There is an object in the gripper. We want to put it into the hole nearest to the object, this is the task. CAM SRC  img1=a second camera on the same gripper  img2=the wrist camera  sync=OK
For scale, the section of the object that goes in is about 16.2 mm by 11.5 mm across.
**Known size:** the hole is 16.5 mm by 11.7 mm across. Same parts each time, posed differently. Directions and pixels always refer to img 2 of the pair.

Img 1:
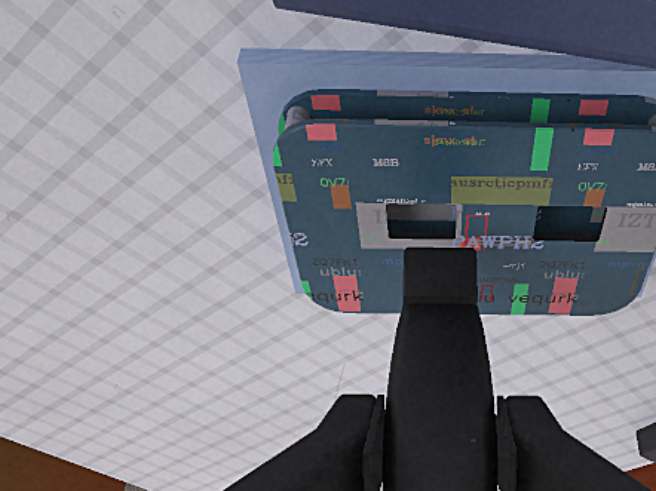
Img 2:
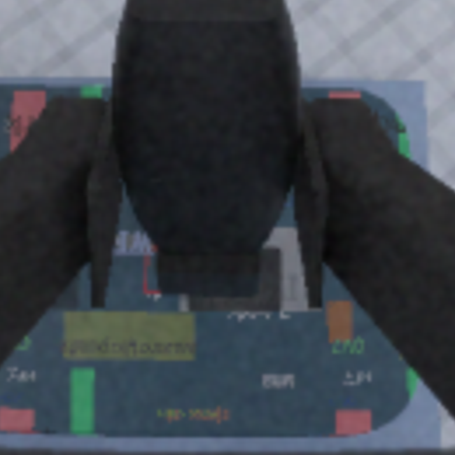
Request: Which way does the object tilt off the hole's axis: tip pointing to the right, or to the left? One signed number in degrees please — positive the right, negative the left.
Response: 0

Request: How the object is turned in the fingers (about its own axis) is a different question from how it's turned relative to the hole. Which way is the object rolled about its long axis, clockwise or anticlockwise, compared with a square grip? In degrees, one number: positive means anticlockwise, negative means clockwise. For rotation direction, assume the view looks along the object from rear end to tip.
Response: 0

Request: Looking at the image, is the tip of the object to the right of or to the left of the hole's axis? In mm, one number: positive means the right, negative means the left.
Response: -4.5
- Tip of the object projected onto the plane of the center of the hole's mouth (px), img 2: (208, 277)

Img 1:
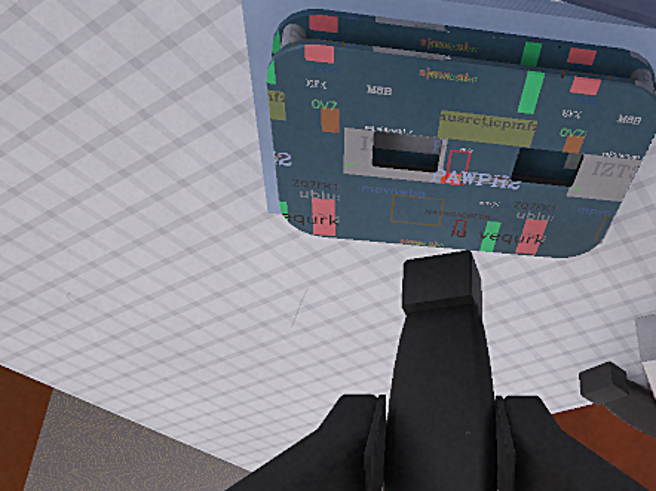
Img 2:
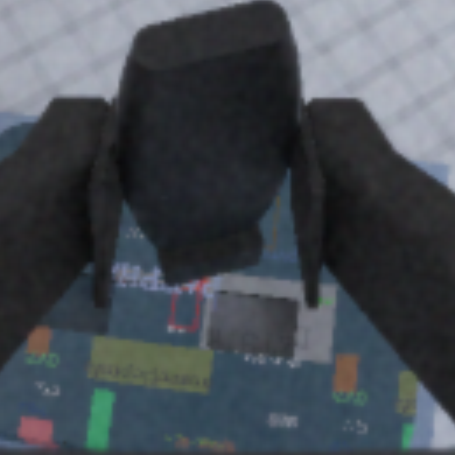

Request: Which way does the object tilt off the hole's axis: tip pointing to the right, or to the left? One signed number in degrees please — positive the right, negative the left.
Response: 0

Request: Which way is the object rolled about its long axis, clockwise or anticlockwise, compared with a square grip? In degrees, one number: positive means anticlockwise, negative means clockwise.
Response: 15

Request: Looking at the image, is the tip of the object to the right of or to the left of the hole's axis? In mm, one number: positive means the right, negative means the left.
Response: -9.3
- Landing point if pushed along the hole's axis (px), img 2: (204, 290)

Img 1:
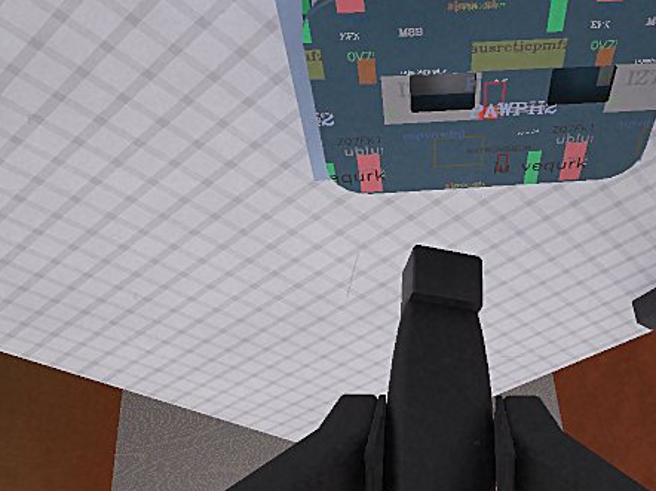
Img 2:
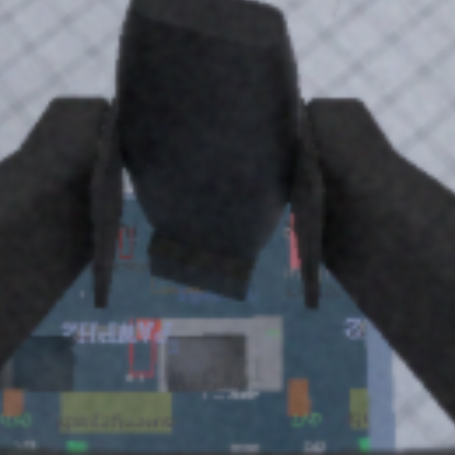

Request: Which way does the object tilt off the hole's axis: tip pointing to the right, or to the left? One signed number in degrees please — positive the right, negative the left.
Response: -6

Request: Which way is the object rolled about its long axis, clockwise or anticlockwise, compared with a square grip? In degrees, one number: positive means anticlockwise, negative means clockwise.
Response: -16

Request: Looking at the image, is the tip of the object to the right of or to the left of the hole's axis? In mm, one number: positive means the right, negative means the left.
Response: 4.6
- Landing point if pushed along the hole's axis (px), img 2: (229, 324)

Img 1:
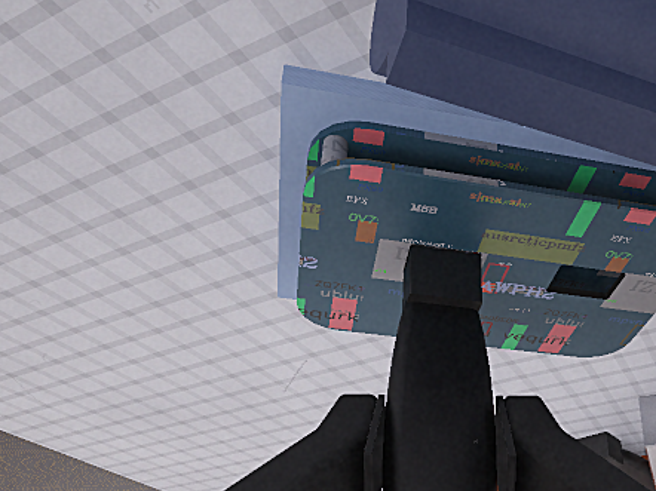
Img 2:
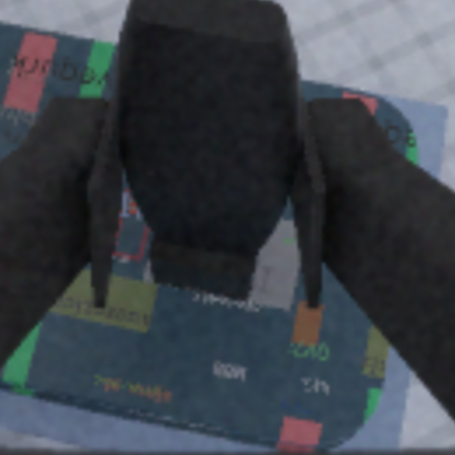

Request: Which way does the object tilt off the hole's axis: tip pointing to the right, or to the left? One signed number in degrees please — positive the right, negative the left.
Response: 0

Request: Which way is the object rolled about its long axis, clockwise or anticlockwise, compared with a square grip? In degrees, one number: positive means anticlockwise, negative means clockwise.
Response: -11

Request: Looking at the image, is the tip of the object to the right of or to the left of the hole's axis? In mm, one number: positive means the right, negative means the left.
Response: 0.0
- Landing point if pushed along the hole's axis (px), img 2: (206, 258)

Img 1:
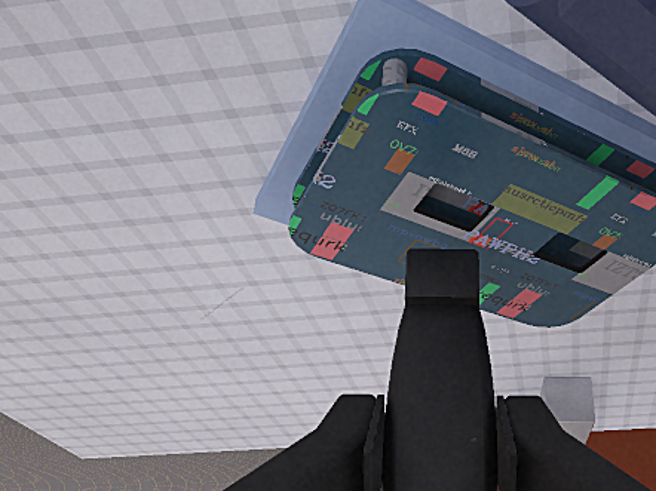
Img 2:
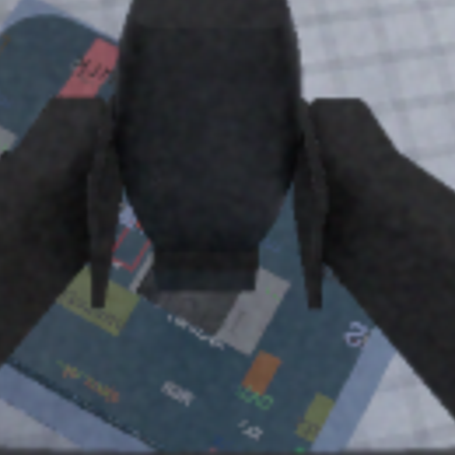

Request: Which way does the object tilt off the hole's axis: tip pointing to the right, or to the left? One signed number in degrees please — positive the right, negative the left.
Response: 0

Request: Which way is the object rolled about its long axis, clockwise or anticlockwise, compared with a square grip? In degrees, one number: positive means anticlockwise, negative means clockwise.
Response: 0

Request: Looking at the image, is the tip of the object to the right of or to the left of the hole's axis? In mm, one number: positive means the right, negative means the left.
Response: 2.5
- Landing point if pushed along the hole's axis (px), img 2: (204, 287)

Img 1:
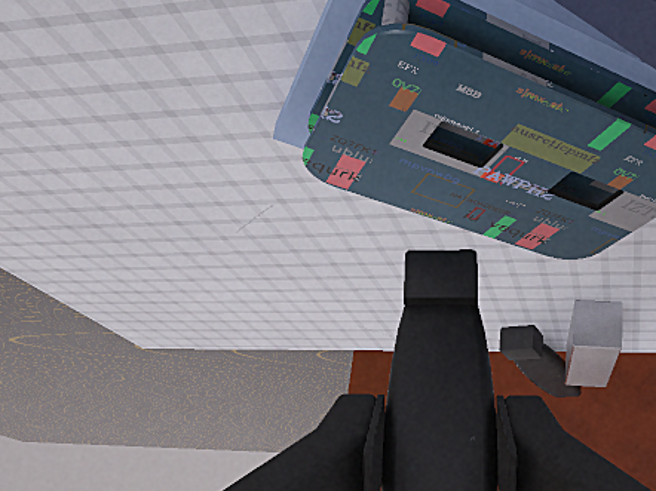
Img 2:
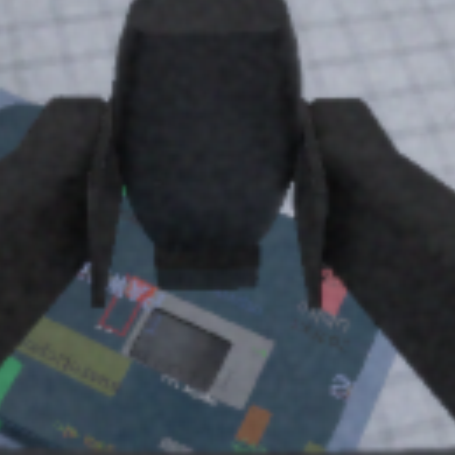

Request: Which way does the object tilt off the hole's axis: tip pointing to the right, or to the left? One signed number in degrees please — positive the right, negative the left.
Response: 3

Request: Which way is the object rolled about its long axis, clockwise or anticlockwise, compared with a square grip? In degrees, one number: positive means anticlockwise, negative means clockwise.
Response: 2

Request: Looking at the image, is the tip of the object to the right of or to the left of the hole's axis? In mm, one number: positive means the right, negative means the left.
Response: 1.5
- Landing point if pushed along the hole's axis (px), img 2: (192, 327)
